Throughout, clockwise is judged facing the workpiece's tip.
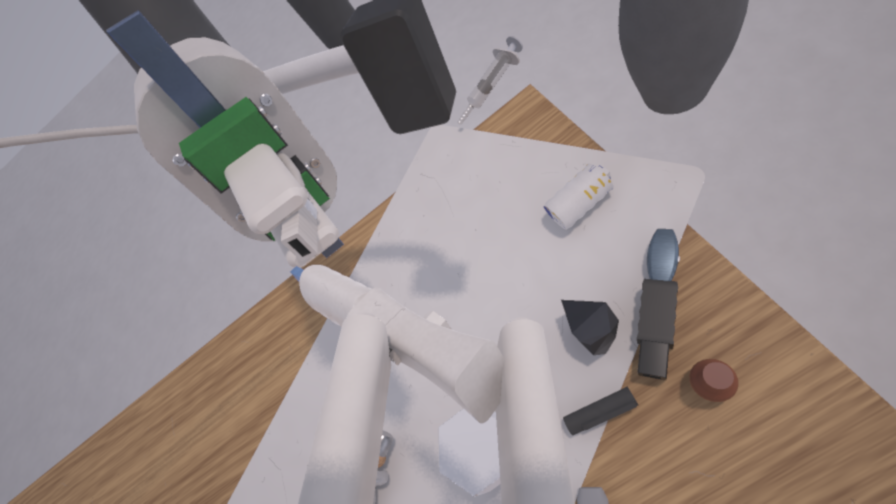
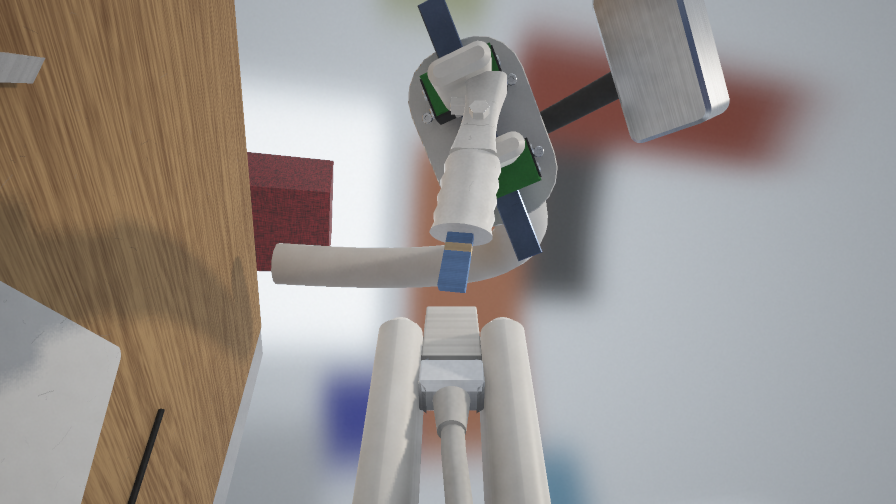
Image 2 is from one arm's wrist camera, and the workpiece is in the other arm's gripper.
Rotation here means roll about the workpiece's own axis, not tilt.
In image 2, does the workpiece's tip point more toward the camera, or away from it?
toward
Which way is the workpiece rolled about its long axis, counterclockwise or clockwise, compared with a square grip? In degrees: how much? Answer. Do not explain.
clockwise, 36 degrees
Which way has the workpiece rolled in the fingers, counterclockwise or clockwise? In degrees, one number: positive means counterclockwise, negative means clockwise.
-36
